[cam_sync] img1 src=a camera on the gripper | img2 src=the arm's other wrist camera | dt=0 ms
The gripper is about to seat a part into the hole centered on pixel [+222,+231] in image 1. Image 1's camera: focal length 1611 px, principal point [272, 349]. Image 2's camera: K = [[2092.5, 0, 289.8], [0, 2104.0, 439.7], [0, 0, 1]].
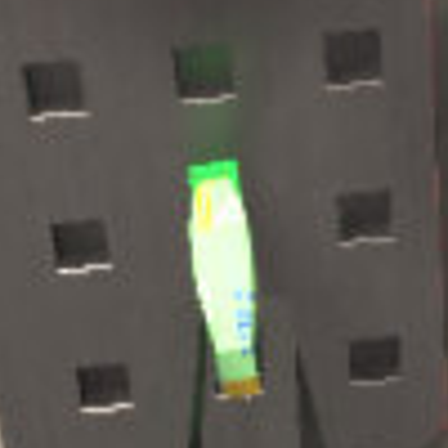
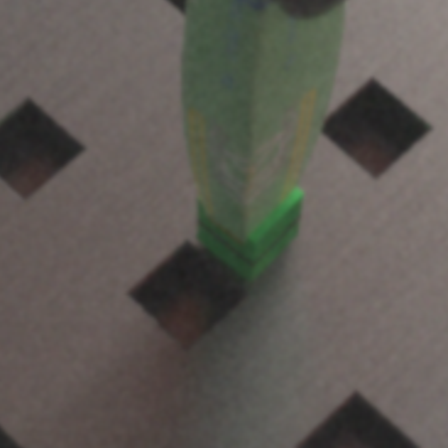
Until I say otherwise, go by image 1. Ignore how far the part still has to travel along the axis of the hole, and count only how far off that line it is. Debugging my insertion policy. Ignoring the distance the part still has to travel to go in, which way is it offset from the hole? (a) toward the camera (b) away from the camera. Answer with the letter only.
a
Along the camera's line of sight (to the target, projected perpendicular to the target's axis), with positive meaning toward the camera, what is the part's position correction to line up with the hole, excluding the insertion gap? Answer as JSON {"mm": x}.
{"mm": -8.2}
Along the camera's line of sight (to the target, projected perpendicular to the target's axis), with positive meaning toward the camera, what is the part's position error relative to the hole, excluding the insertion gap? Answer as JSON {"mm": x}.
{"mm": 8.2}
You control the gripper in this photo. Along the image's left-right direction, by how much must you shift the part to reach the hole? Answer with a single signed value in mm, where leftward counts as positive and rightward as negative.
-0.8 mm
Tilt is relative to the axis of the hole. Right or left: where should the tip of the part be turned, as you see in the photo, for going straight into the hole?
right
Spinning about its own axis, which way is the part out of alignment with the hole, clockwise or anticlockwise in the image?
It's out anticlockwise.
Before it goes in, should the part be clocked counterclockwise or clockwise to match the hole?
clockwise
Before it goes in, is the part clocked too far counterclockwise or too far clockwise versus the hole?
counterclockwise
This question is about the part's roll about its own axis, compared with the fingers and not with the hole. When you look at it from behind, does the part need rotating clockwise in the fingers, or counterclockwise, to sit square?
clockwise
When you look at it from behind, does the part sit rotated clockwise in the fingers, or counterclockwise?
counterclockwise
